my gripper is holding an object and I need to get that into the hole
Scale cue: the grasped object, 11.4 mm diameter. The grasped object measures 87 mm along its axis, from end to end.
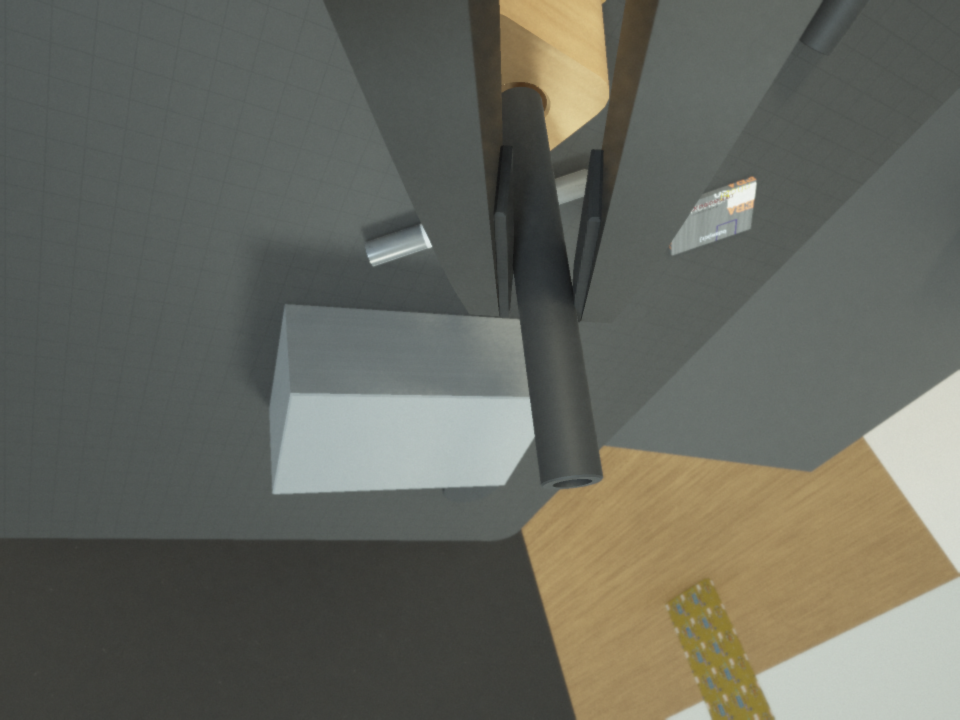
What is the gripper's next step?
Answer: Tilt the object's tail end 5° to the left, pivoting on its leading end. Shift the object 4 mm away from the viewer. Then guide it straight in.
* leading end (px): (517, 105)
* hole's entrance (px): (516, 106)
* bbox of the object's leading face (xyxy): [492, 86, 542, 122]
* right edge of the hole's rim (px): (547, 105)
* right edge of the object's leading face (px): (542, 102)
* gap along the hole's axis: 3 mm
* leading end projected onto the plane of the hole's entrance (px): (517, 95)
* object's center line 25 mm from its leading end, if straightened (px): (519, 198)
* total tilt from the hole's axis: 5°
